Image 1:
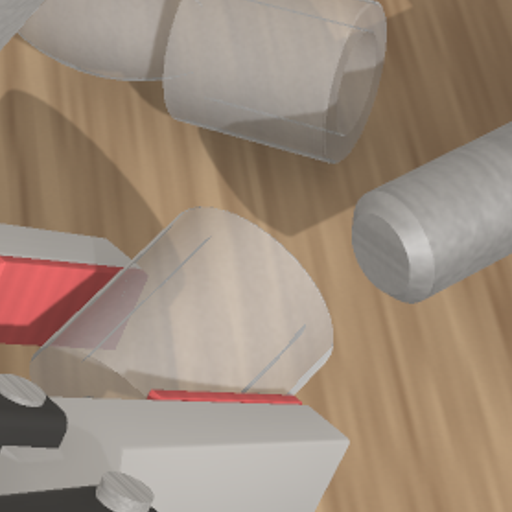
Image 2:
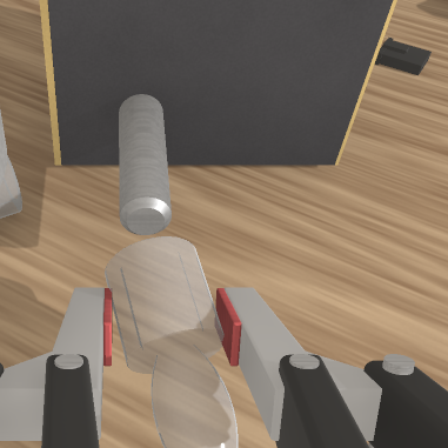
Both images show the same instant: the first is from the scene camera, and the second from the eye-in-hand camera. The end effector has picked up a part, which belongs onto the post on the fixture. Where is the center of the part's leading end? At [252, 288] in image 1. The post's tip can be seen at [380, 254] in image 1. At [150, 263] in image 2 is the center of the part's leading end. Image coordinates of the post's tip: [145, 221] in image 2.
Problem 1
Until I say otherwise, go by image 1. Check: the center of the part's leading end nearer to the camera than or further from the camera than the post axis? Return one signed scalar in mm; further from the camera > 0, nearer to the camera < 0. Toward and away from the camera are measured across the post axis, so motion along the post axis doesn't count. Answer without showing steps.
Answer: -3.7

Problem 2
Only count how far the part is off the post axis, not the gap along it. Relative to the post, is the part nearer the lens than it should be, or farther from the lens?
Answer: Nearer

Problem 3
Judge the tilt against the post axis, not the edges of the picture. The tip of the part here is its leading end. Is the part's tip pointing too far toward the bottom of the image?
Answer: No

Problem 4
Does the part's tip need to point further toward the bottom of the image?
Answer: Yes
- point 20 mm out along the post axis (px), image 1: [241, 325]
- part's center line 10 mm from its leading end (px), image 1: [193, 347]
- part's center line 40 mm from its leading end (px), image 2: [197, 425]
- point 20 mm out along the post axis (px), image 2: [148, 280]
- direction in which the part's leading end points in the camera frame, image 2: [-0.21, -0.86, 0.46]
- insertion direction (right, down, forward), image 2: [0.00, -0.79, 0.62]
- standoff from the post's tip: 18.9 mm
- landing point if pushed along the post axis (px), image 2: [147, 208]
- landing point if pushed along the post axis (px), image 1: [384, 221]
